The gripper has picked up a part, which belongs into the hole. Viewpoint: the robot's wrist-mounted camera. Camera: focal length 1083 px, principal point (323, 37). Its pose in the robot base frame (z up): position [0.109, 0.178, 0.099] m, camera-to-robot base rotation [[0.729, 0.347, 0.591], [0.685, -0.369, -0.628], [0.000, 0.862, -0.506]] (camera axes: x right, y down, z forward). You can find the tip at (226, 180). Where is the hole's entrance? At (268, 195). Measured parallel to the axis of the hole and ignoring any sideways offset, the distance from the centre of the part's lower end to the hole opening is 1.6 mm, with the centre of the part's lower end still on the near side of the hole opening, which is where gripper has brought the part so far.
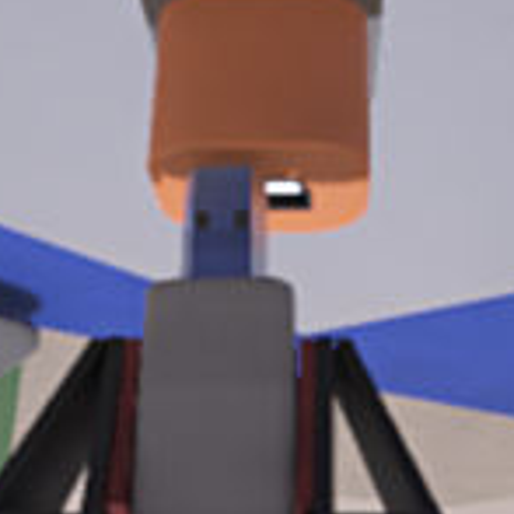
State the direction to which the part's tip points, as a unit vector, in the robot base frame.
[0.01, -0.04, -1.00]
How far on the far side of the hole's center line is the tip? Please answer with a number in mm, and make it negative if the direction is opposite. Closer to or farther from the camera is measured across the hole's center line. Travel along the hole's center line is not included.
-8
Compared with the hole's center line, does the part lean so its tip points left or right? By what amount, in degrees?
1 deg left
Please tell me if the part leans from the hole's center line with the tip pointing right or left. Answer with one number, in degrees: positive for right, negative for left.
-1
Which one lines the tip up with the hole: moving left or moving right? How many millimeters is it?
4 mm right
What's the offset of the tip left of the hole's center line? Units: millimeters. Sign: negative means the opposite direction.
4
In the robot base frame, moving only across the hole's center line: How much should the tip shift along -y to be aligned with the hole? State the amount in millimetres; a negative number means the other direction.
3
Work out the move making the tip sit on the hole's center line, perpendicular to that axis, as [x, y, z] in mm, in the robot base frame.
[8.1, -3.2, 0.0]
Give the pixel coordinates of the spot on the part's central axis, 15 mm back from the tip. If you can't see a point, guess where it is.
(222, 330)
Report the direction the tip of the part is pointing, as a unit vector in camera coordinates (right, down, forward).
[-0.02, -0.84, 0.54]
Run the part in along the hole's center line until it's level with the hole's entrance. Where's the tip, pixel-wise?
(227, 165)
